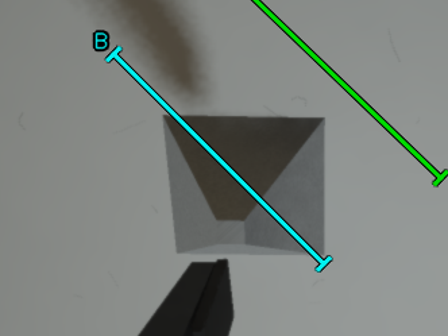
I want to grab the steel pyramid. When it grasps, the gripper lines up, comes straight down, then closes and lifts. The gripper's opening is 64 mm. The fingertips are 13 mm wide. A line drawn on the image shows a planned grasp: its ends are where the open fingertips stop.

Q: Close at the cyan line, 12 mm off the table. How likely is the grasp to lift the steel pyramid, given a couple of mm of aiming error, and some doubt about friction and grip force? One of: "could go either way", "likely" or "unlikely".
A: unlikely
